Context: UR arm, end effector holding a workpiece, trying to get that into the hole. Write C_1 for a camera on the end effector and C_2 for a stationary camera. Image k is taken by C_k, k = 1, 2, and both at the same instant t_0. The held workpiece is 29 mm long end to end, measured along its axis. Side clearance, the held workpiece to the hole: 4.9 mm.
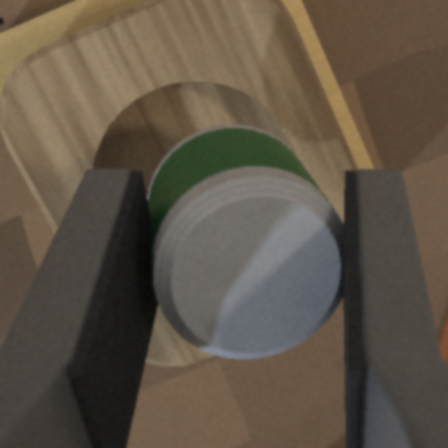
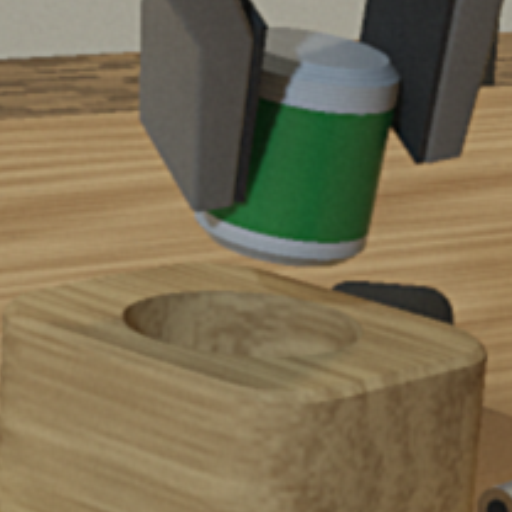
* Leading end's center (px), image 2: (277, 242)
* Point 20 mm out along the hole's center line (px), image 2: (251, 186)
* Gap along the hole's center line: 11.6 mm

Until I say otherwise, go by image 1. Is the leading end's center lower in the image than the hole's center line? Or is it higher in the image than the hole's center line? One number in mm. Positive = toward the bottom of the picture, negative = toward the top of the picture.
-0.1
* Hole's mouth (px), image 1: (197, 182)
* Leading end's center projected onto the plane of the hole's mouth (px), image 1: (225, 181)
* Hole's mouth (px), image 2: (242, 322)
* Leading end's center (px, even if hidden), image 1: (228, 197)

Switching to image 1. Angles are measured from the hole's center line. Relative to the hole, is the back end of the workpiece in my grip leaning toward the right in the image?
Yes

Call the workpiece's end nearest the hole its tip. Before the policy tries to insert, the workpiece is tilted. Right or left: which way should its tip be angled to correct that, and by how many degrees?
Right, 5 degrees
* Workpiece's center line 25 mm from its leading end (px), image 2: (310, 74)
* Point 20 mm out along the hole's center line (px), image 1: (198, 214)

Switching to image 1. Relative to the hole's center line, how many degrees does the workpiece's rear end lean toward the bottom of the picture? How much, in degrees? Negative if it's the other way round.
6

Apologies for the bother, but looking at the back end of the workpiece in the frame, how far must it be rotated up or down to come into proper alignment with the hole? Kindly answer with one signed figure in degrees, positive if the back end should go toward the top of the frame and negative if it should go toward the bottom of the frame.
+6°
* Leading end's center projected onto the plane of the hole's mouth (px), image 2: (272, 320)
